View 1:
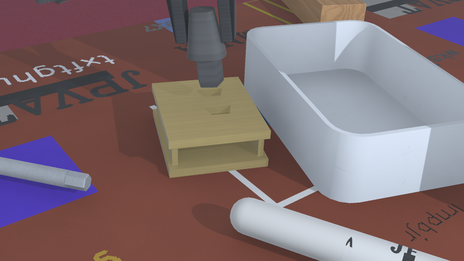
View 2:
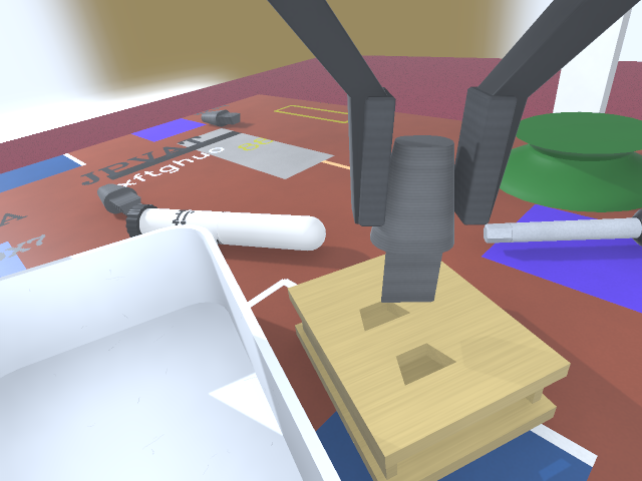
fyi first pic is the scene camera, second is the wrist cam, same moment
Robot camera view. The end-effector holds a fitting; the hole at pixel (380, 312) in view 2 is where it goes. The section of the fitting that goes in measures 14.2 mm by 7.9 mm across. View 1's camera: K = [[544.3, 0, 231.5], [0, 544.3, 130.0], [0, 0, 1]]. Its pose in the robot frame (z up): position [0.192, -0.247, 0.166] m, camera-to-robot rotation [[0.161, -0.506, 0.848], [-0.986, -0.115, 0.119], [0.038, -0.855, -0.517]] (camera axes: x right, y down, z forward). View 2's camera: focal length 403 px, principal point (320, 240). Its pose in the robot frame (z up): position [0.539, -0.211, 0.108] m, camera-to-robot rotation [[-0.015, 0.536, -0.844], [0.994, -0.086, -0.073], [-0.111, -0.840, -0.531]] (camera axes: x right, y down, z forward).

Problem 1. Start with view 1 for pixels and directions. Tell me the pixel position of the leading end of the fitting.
(210, 84)

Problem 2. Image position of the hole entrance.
(218, 110)

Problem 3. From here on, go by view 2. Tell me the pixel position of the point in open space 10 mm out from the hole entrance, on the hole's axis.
(379, 287)

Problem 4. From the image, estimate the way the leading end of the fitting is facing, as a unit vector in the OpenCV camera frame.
[0.00, 0.87, 0.50]

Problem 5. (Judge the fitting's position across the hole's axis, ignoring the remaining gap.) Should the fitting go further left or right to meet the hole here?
left

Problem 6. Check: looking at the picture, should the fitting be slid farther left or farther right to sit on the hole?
Farther left

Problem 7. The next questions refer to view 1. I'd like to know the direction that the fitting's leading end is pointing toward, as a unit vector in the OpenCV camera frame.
[0.08, 0.84, 0.54]

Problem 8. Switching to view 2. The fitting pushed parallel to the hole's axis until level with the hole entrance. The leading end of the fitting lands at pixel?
(404, 325)

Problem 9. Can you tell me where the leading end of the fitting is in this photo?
(404, 293)

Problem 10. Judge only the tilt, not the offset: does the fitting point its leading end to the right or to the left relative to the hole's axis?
Left

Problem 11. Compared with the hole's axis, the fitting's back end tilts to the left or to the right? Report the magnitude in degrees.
Right, 6°

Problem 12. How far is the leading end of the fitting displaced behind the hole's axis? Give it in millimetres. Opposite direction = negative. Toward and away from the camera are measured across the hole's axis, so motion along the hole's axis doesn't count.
-5.2

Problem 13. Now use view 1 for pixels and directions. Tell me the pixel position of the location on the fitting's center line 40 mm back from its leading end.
(202, 13)

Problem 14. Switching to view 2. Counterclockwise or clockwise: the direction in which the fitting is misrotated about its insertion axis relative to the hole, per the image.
clockwise

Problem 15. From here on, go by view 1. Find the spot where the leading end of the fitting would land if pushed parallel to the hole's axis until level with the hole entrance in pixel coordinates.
(209, 103)

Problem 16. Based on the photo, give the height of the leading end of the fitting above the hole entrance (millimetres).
12.0 mm

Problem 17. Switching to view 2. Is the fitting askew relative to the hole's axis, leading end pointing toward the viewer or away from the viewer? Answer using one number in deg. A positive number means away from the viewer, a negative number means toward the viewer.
-3

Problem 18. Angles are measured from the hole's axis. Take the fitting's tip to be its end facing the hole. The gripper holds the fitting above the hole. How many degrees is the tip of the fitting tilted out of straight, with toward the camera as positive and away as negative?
+3°

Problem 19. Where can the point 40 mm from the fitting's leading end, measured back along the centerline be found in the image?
(422, 151)

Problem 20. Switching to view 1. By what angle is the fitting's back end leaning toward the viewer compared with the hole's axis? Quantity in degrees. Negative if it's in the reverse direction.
1
